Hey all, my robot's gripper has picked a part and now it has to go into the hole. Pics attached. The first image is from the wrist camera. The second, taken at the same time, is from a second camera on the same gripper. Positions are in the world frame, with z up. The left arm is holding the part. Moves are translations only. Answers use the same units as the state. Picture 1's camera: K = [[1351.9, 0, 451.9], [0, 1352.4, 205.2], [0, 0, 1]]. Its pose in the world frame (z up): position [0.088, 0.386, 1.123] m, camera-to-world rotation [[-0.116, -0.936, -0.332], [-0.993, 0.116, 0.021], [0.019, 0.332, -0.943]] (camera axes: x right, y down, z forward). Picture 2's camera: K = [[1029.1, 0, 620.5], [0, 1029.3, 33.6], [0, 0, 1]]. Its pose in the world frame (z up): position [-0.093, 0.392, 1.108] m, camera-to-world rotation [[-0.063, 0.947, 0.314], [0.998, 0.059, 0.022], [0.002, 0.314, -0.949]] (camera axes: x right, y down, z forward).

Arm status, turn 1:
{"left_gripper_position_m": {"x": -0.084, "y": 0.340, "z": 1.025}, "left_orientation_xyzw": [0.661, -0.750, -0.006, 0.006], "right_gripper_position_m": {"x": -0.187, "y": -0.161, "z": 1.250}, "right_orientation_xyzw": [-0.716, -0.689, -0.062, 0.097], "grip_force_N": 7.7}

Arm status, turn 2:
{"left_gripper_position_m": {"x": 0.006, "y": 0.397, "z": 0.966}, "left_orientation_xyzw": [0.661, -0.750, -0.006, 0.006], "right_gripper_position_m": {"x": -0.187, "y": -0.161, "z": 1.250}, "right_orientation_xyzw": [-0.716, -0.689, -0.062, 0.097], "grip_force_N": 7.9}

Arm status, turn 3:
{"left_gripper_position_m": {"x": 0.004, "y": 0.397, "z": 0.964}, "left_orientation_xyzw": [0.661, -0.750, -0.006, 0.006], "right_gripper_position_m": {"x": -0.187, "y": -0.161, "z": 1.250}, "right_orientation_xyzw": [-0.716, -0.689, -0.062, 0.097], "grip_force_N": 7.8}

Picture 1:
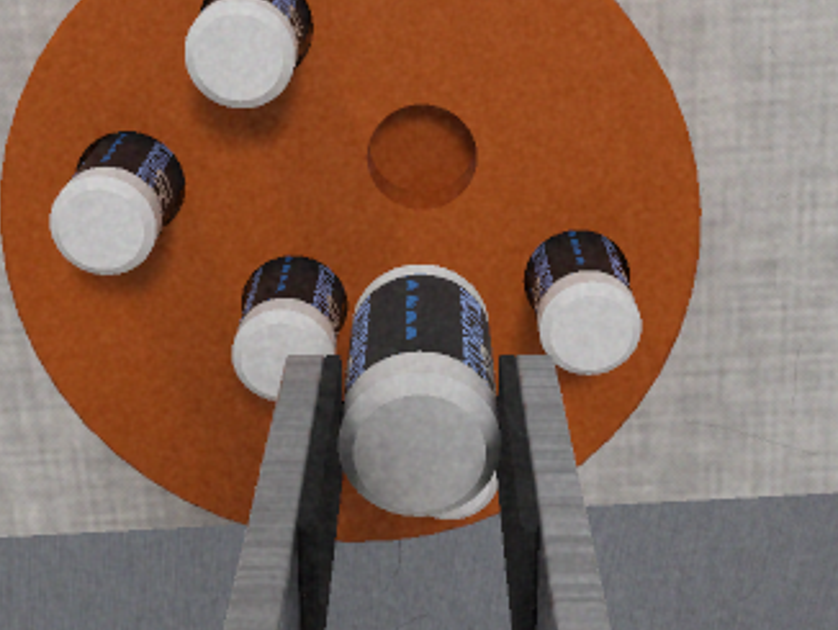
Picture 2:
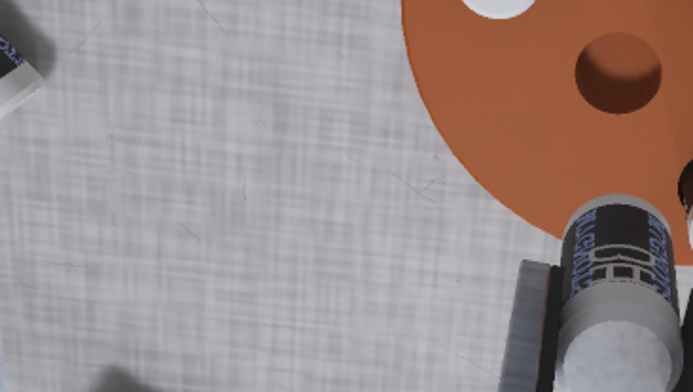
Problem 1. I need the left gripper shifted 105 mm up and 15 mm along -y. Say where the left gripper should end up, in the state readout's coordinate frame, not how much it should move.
{"x": 0.004, "y": 0.382, "z": 1.069}
